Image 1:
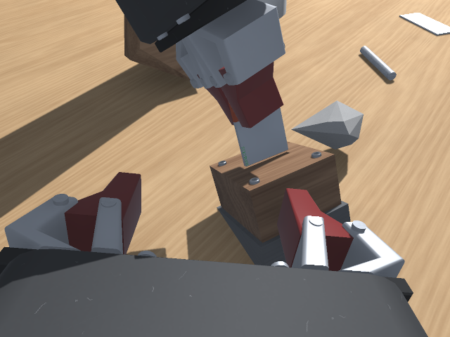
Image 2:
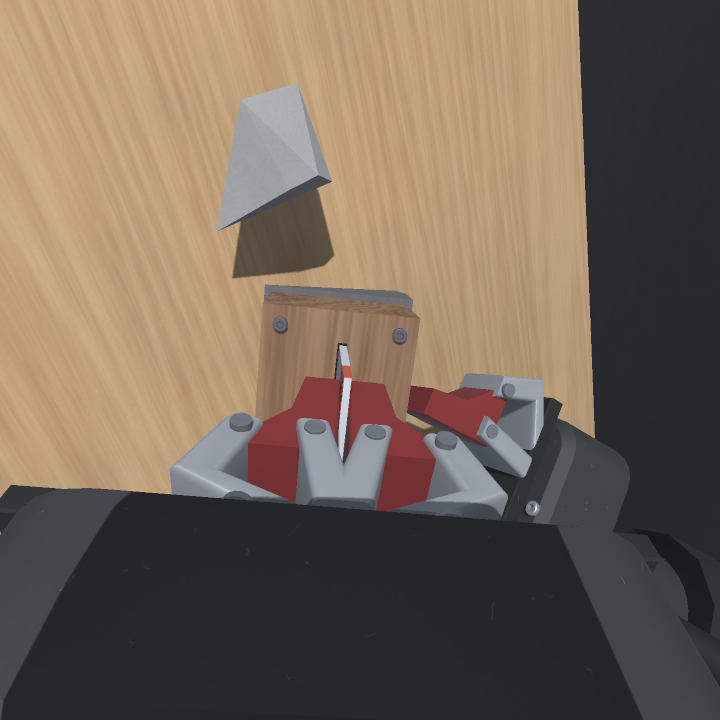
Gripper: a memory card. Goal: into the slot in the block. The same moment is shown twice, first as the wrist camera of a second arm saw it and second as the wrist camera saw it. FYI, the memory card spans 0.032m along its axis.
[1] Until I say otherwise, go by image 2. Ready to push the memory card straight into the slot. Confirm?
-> Yes. It's lined up and straight, so push it straight in.

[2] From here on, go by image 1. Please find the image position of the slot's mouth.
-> (267, 160)

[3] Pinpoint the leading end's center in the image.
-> (266, 157)

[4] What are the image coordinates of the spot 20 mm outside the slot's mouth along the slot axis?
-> (258, 121)

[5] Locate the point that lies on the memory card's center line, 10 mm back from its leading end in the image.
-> (262, 138)

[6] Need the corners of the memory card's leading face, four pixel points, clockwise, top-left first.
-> (244, 165), (286, 148), (288, 149), (246, 166)

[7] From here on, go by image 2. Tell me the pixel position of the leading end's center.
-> (338, 384)

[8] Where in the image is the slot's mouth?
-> (338, 383)

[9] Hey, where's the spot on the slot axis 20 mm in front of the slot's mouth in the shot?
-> (341, 405)

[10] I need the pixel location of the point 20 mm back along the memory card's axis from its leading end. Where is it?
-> (341, 407)

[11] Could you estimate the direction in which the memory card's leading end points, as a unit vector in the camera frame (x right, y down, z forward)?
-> [-0.07, -0.26, 0.96]

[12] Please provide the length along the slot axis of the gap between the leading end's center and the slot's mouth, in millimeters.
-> 1.7

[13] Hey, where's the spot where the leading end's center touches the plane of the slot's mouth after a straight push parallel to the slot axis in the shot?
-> (338, 382)

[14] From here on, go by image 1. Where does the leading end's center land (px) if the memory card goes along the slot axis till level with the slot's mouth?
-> (267, 160)
